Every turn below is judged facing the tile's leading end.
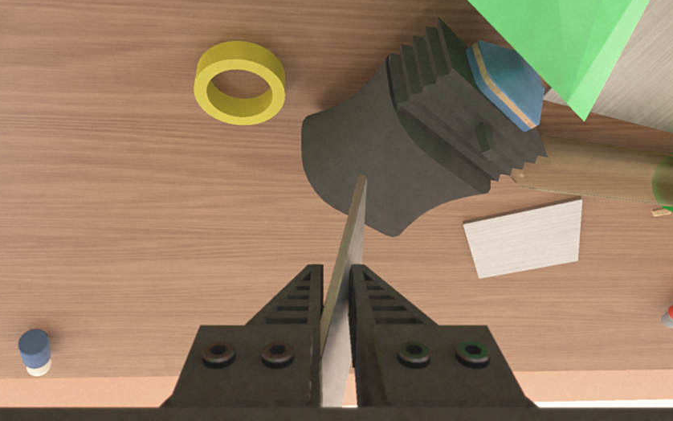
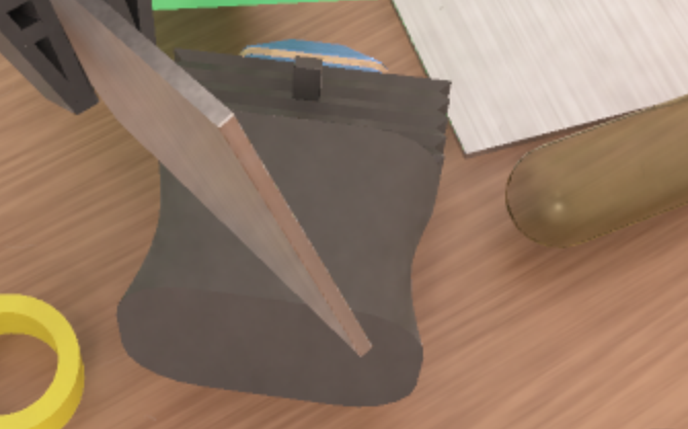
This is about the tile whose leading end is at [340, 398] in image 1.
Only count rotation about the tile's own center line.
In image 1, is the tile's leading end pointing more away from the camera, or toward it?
away
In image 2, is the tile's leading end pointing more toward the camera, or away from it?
toward
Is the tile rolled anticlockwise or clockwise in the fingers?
anticlockwise
